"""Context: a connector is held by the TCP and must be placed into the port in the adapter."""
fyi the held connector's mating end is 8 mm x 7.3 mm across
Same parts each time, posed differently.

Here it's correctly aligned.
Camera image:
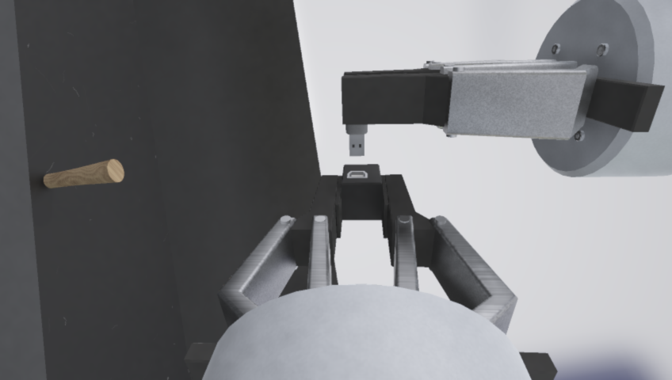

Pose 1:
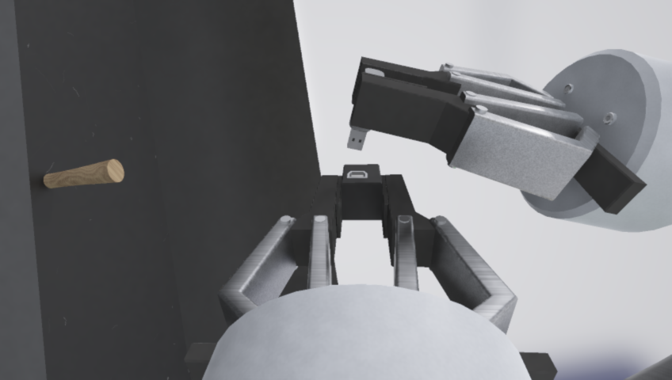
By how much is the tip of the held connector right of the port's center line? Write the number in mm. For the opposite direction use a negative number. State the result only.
-1
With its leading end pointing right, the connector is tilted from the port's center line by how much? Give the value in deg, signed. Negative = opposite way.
-14
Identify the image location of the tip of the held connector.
(354, 146)
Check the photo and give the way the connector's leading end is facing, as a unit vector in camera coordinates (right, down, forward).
[-0.20, 0.77, 0.60]

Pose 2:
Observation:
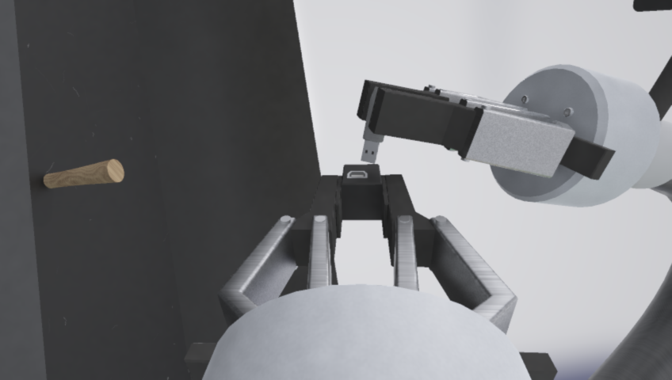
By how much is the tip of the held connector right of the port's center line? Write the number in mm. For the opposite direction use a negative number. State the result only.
6
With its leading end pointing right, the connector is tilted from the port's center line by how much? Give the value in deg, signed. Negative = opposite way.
-12
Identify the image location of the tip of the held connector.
(368, 161)
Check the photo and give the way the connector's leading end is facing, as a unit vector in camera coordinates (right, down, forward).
[-0.18, 0.95, 0.26]
